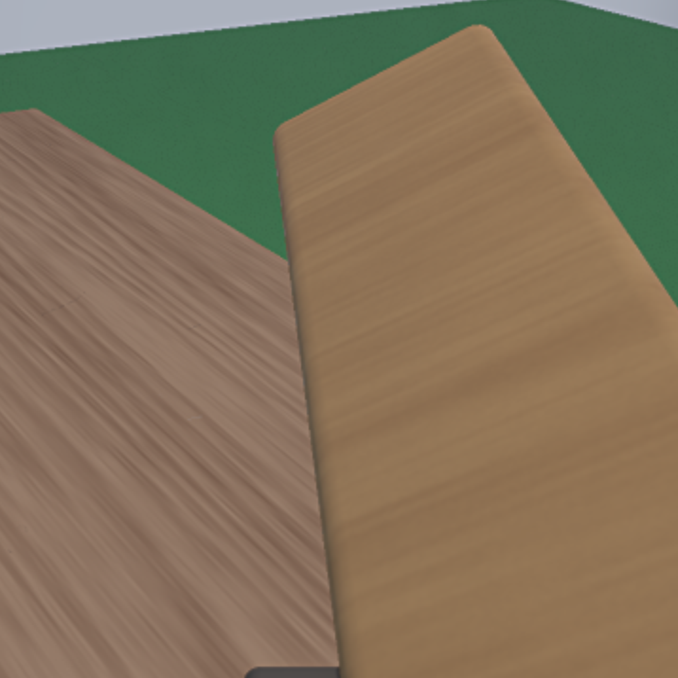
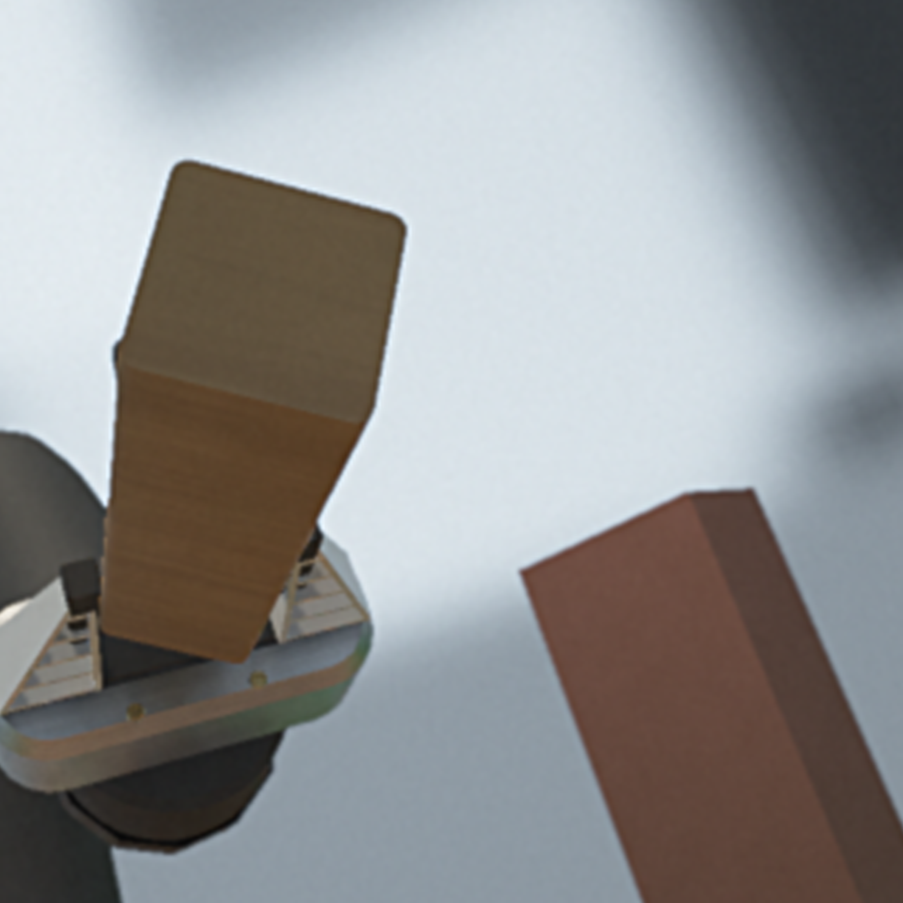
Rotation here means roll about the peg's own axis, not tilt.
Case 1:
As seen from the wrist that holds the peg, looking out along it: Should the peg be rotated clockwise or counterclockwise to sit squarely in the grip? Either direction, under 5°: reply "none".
Clockwise
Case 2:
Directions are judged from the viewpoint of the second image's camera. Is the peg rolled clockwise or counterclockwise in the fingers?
Clockwise
